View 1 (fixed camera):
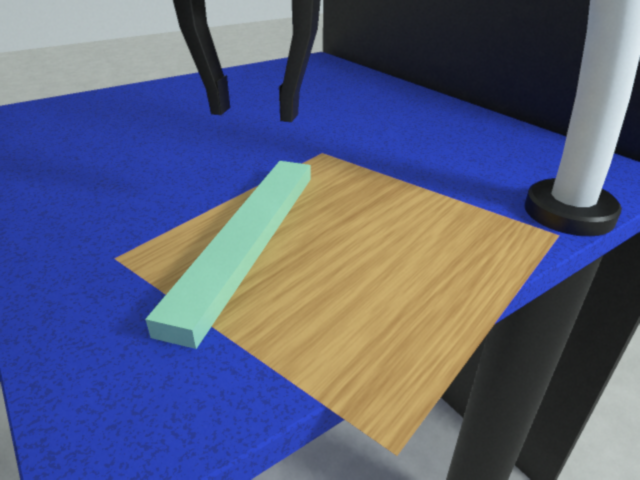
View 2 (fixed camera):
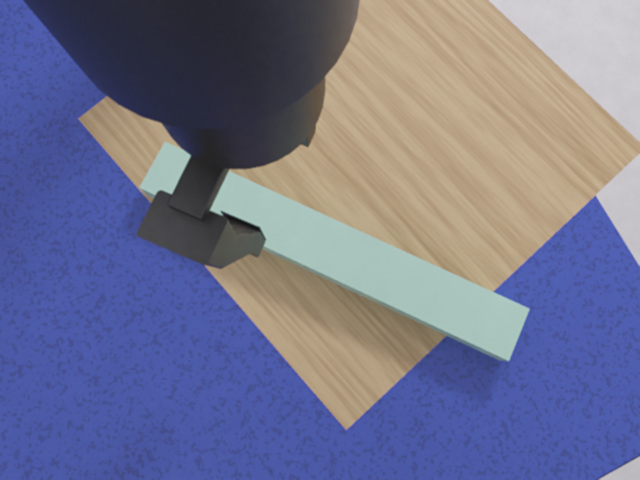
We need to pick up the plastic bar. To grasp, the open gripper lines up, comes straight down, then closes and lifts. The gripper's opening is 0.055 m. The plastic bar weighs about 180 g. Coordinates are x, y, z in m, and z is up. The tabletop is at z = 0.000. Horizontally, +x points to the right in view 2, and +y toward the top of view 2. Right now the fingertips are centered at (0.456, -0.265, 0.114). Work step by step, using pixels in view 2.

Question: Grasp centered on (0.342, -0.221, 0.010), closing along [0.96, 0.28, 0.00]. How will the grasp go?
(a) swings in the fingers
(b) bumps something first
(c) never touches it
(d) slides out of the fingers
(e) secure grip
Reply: Open fingertips: (89, 179) and (163, 158)
Their height above the table: 0.010 m
Way in: a finger hits the plastic bar at (159, 151).
Answer: b
